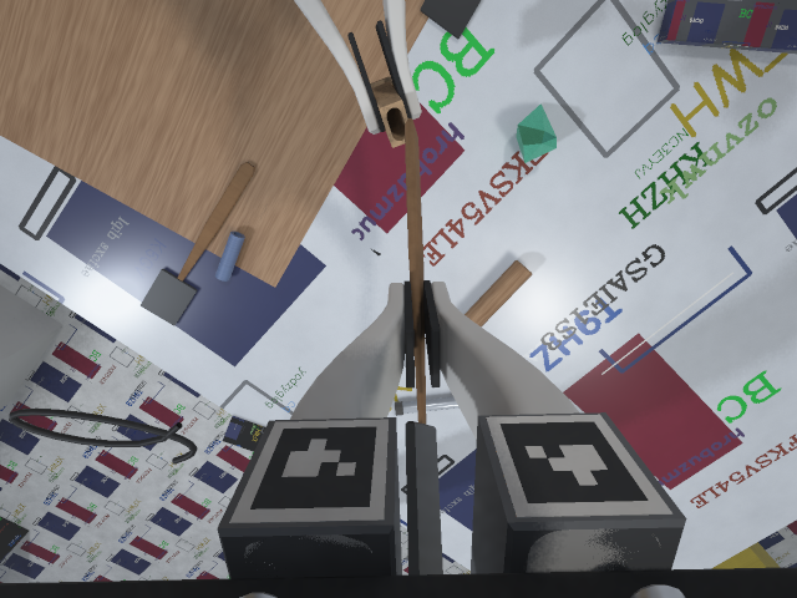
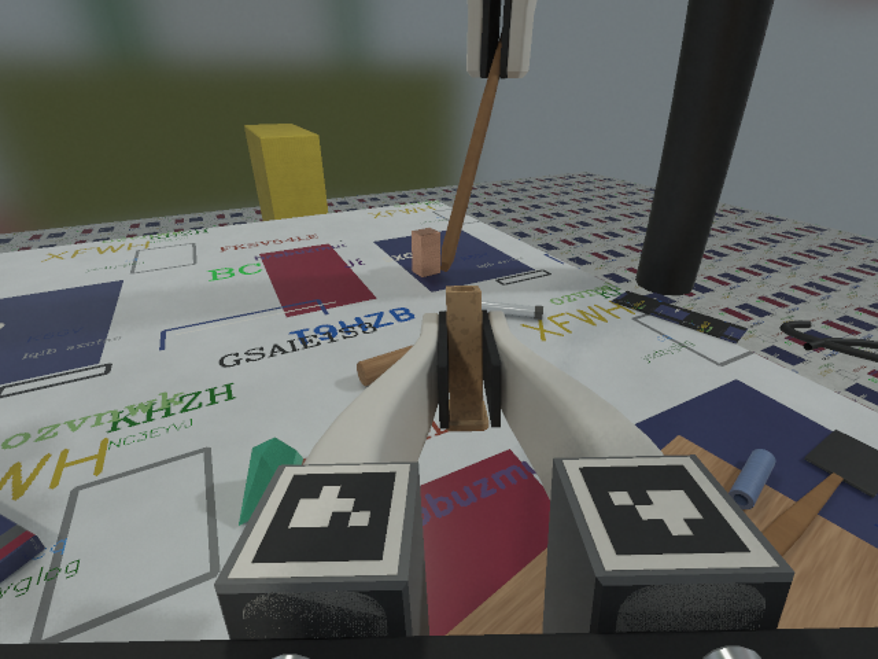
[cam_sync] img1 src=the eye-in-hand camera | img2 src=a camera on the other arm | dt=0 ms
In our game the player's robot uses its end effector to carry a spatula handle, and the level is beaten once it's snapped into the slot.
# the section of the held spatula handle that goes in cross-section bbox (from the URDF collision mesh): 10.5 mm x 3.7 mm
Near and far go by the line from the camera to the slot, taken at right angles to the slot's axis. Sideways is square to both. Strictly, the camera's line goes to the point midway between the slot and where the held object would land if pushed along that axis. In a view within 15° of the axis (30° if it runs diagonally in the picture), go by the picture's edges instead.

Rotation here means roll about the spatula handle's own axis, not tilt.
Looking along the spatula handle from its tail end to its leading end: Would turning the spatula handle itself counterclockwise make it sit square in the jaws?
no
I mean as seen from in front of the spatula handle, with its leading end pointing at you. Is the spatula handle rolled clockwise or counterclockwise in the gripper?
clockwise
